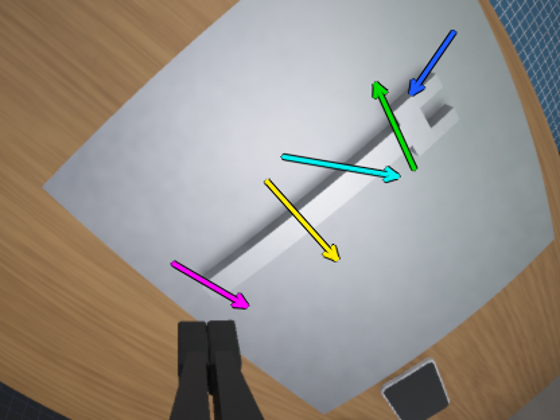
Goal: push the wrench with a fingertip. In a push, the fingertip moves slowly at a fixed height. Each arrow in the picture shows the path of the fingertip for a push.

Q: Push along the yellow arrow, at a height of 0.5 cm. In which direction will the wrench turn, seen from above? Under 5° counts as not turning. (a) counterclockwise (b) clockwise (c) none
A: a
